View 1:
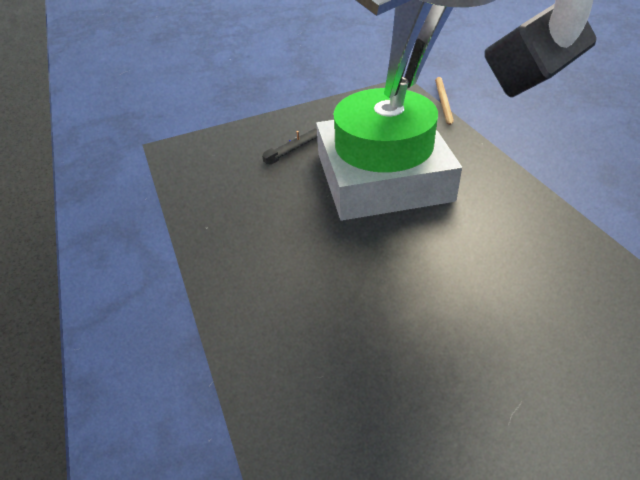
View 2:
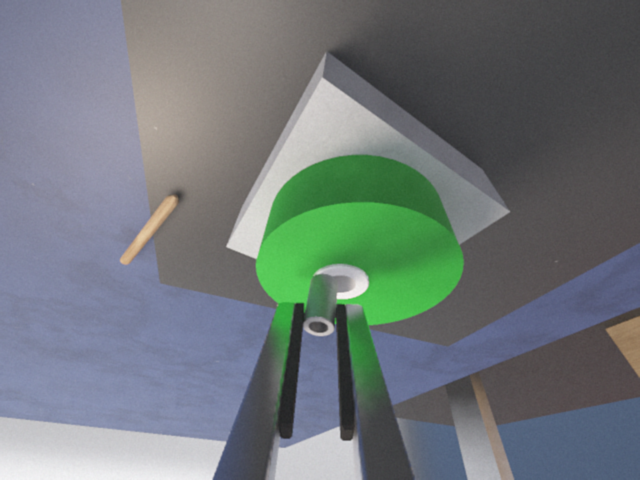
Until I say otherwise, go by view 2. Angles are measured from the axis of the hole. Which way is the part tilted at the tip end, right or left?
Right
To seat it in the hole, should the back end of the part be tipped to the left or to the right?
right
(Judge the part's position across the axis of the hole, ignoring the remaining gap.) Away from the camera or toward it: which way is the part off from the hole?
toward
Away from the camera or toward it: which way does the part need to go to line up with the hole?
away
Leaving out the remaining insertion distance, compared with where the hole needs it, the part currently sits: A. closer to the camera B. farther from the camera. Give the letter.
A
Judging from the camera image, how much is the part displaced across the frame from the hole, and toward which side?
5.1 mm toward the left
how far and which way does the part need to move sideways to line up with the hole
5.1 mm right
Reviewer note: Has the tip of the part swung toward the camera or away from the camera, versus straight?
The tip has swung 8° away from the camera.
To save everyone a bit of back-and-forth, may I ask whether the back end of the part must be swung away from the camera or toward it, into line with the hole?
Away
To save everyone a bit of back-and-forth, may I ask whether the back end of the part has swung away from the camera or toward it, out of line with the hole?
Toward
